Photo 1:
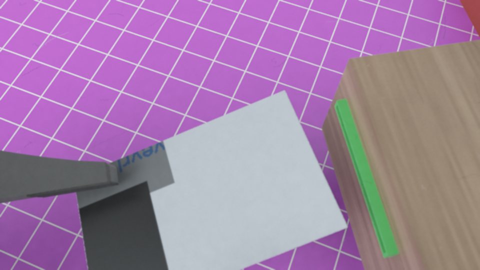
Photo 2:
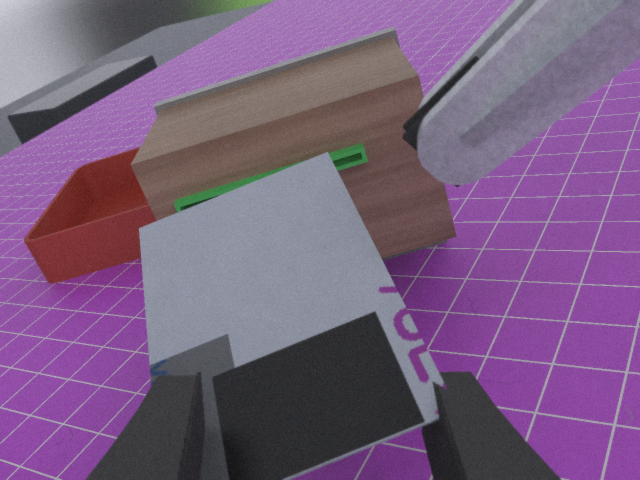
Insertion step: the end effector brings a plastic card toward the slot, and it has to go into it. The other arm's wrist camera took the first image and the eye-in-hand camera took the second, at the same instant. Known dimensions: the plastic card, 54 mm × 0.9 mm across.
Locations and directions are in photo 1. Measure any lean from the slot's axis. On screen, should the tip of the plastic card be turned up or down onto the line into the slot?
down

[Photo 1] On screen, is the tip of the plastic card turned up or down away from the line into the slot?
up

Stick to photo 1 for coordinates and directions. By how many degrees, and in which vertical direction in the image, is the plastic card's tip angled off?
12° up

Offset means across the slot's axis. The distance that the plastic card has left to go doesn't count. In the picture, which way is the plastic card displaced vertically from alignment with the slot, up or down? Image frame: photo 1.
Up

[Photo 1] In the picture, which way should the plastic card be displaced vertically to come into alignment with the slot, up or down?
Down

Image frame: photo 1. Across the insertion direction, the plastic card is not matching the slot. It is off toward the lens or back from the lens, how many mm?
Toward the lens, 4.0 mm.

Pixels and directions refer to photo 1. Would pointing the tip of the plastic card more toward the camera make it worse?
Yes
